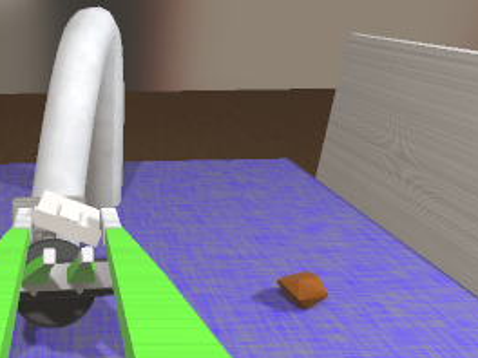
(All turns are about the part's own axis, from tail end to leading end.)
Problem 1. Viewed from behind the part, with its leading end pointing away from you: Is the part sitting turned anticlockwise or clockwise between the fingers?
Clockwise
